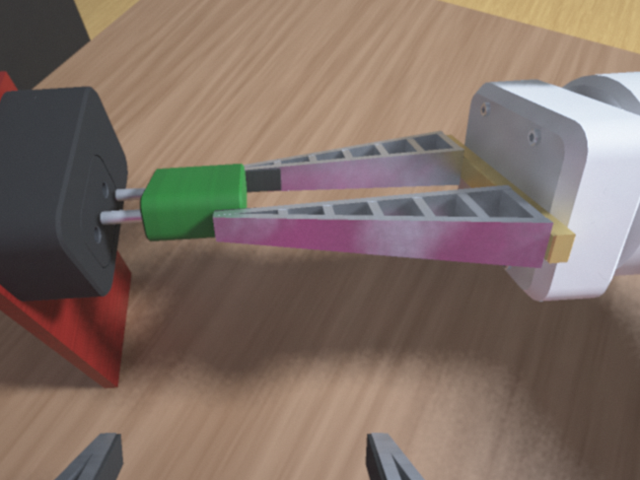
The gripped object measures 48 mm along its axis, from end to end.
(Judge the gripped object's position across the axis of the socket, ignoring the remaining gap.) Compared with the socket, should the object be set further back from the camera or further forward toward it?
Further forward
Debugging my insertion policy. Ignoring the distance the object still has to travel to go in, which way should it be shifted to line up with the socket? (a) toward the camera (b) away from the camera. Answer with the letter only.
a
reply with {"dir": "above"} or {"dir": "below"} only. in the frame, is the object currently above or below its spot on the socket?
{"dir": "above"}
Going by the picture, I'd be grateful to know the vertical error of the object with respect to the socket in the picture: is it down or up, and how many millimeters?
Up, 1.6 mm
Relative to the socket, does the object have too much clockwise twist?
Yes.
